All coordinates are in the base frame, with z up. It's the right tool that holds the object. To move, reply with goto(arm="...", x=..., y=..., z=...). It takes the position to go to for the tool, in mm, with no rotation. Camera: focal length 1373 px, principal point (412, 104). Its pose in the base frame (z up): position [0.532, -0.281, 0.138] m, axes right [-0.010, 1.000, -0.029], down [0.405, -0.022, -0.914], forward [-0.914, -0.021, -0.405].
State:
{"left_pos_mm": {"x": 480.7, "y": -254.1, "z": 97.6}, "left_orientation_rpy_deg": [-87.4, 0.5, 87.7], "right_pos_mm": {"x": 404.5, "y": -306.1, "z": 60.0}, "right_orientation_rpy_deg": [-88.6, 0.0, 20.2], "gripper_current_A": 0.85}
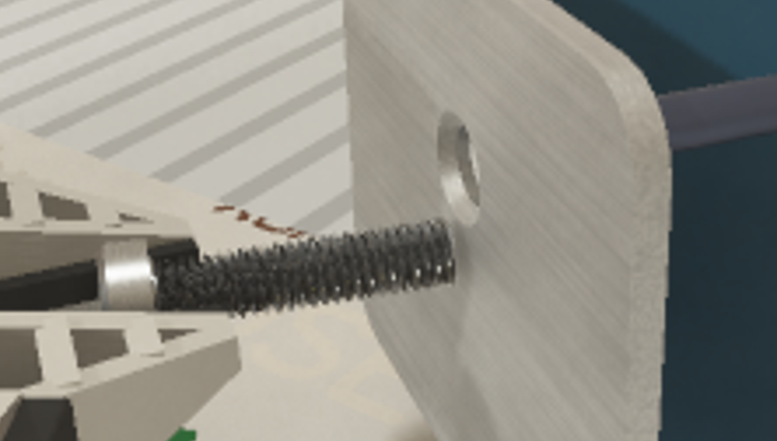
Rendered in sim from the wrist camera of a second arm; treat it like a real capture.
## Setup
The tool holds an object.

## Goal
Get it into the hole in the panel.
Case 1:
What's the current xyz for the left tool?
{"x": 480.7, "y": -254.1, "z": 97.6}
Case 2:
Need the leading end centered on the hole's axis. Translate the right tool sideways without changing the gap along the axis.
goto(arm="right", x=404.2, y=-306.2, z=69.9)
